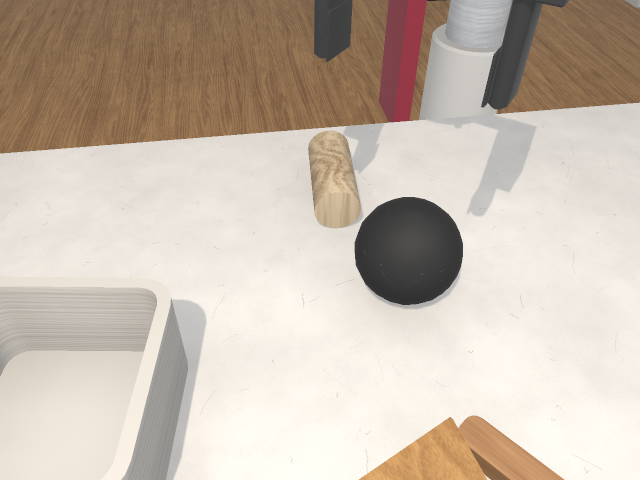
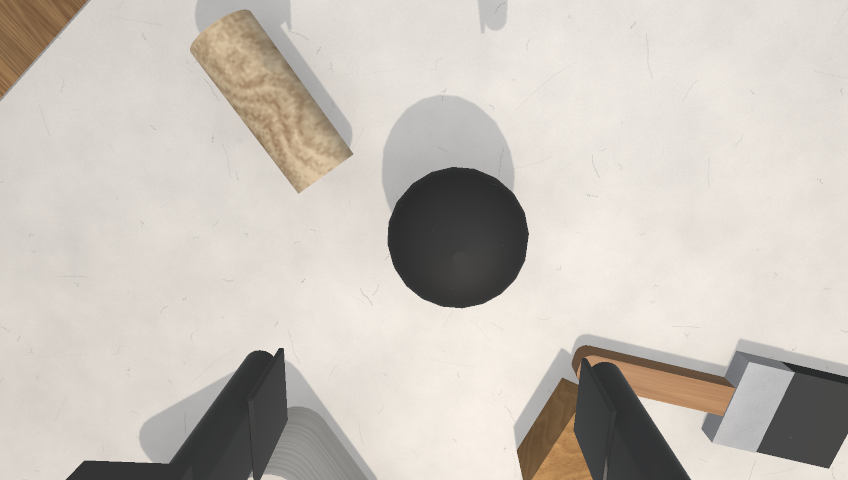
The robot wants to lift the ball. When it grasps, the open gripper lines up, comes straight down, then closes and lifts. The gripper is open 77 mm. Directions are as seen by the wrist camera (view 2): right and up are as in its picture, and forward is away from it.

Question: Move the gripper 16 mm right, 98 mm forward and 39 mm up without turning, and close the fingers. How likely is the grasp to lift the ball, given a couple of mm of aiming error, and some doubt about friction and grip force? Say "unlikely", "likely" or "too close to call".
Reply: too close to call

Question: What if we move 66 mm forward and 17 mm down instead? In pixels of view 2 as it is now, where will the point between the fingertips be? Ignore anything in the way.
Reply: [428, 384]

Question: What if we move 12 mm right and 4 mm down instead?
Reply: [475, 404]

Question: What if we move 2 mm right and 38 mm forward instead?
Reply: [434, 357]

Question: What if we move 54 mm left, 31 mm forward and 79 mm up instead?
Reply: [262, 118]

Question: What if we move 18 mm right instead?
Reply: [499, 389]

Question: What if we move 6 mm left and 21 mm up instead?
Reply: [408, 310]

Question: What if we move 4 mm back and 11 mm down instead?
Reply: [431, 437]
